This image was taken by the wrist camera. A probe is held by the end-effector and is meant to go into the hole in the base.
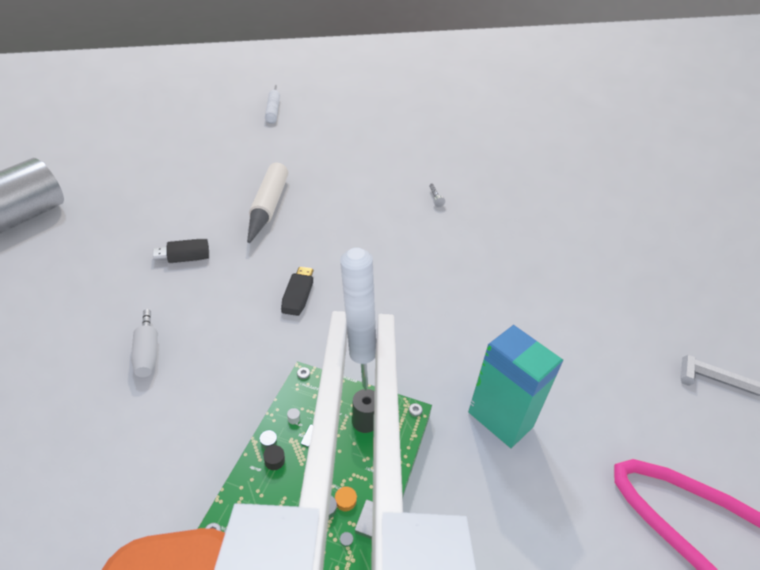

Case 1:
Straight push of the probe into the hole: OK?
Not yet. Swing the probe's tail end 5 degrees to the right, pivoting on its bottom. Shift the probe 0.7 mm to the right and 8.3 mm away from the viewer. Then guide it straight in.
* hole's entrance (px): (366, 400)
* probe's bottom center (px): (365, 390)
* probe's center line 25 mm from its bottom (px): (362, 341)
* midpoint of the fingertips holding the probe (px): (362, 330)
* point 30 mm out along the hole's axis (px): (371, 346)
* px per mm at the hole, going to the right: 2.7
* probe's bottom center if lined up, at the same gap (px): (369, 371)
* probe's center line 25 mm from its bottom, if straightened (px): (369, 341)
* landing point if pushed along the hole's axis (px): (363, 419)
